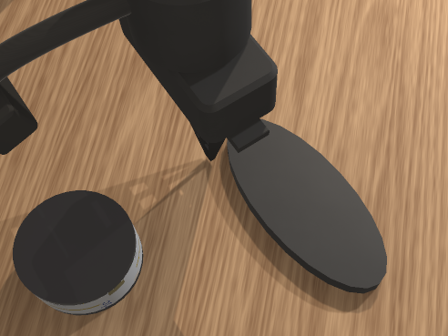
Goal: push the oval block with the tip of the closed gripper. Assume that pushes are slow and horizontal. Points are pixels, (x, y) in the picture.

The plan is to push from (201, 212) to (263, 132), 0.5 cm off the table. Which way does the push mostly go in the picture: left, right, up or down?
up

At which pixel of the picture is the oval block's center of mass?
(303, 202)

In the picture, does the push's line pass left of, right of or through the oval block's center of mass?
Left of it

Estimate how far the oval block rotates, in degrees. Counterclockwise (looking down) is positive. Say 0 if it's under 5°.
-24
